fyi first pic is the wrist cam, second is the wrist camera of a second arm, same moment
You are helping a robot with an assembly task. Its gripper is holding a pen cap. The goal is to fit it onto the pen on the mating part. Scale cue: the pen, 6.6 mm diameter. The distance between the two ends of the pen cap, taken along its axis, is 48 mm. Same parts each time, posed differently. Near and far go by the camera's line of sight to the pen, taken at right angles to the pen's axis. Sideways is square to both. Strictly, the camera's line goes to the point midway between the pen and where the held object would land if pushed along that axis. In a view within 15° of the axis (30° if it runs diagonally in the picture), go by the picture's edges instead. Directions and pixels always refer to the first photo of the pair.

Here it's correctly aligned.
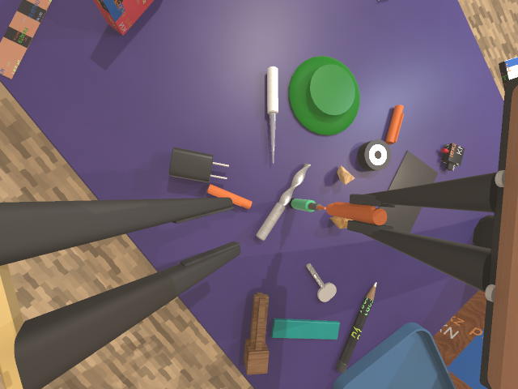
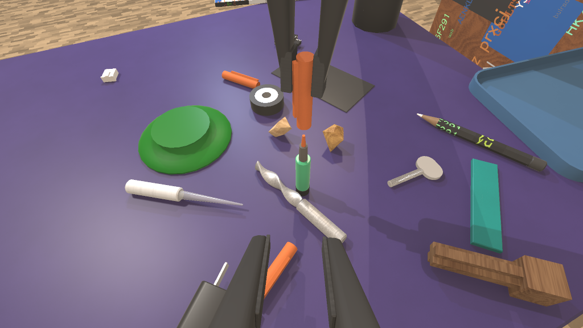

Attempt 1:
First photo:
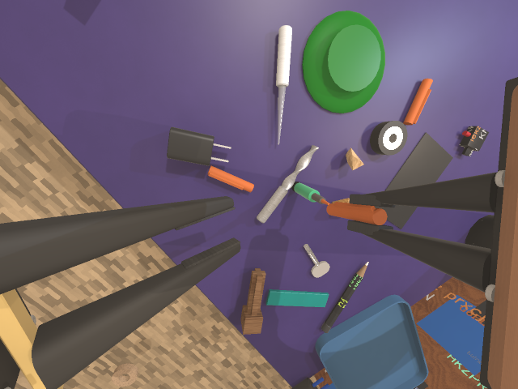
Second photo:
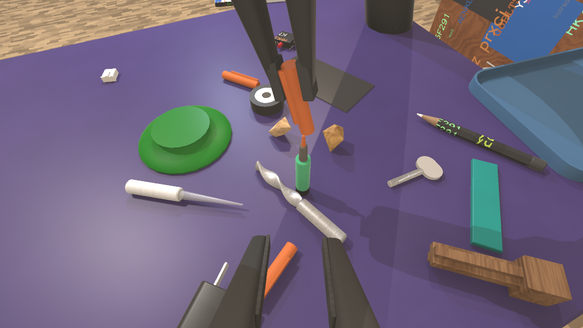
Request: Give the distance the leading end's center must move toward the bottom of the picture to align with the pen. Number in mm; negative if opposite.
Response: -2.4

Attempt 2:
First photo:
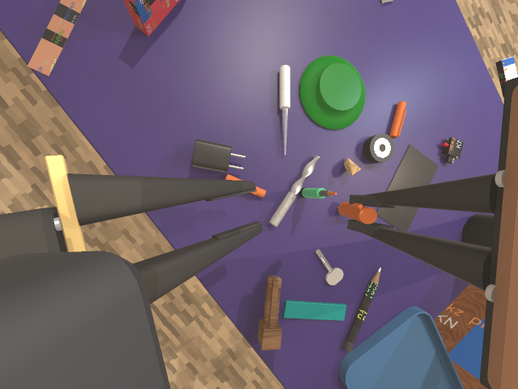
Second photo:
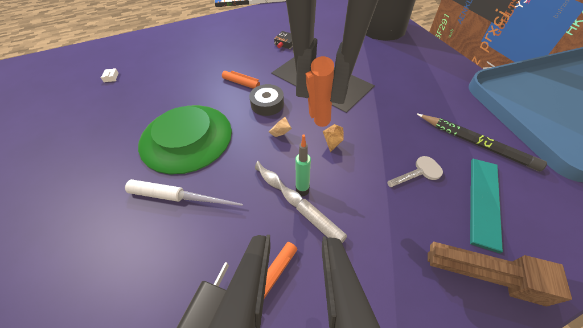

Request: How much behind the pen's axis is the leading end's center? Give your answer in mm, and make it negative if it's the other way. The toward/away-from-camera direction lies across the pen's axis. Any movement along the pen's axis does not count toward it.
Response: -8.2

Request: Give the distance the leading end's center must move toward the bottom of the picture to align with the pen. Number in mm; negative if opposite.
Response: -12.6

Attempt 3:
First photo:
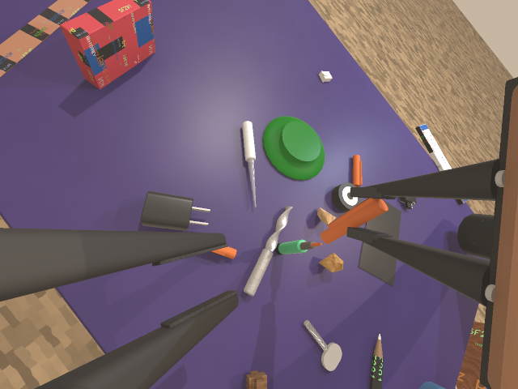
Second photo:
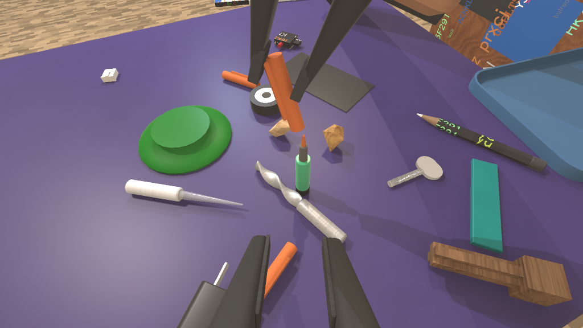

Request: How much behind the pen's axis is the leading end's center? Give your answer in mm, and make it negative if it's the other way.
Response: -0.6

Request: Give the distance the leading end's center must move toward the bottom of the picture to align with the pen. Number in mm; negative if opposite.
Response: +3.8
